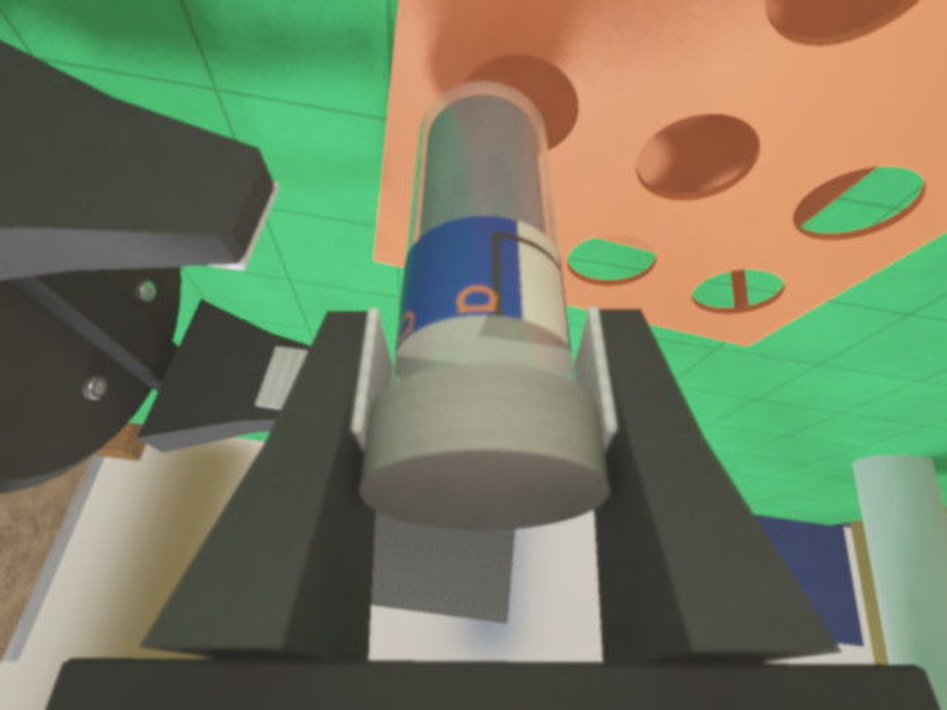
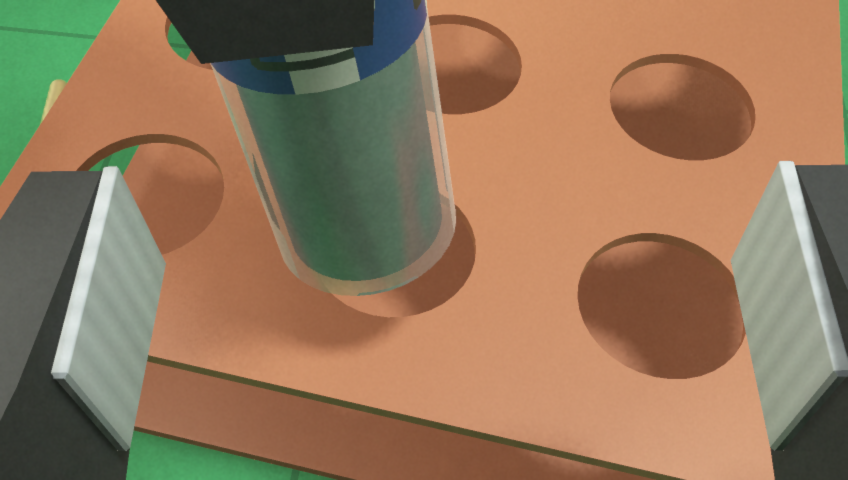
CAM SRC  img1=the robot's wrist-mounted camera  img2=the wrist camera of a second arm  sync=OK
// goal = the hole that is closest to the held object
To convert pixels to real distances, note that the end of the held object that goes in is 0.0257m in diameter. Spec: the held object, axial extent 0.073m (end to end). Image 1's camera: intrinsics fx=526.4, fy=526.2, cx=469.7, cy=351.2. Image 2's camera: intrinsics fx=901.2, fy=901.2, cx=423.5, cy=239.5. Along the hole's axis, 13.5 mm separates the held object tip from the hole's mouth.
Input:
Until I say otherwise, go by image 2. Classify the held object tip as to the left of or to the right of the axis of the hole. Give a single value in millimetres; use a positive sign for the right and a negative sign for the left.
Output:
-3.9

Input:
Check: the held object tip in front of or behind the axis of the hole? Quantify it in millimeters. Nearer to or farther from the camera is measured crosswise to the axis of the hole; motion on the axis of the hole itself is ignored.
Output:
in front, 6.1 mm

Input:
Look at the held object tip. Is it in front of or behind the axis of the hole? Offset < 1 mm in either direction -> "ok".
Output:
in front

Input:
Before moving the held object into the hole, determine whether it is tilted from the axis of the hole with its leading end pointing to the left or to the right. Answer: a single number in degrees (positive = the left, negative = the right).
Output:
-8

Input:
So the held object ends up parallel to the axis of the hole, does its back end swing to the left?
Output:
no

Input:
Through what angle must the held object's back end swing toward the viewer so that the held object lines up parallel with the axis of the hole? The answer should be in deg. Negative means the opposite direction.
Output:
7

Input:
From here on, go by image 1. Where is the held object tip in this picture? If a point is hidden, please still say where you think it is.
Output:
(481, 141)

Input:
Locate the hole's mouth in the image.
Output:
(517, 111)

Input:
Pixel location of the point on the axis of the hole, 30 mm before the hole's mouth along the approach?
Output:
(504, 220)

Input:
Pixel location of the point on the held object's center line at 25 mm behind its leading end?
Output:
(482, 228)

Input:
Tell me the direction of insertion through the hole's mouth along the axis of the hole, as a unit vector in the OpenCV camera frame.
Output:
[0.12, -0.90, 0.42]

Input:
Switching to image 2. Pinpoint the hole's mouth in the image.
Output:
(394, 246)

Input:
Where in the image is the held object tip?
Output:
(367, 229)

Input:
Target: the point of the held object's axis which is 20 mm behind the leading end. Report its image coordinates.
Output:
(341, 125)

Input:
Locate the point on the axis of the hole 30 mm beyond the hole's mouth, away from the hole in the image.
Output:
(393, 119)

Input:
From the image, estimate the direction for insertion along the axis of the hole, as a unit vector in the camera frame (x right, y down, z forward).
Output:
[-0.02, 0.57, 0.82]

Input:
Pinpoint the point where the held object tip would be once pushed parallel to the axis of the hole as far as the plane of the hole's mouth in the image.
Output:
(370, 279)

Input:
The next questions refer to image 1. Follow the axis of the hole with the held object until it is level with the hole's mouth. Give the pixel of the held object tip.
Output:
(488, 94)

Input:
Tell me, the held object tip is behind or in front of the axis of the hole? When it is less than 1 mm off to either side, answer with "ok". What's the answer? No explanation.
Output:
in front

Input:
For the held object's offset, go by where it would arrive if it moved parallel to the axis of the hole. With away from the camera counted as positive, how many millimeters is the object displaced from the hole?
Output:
-3.1 mm
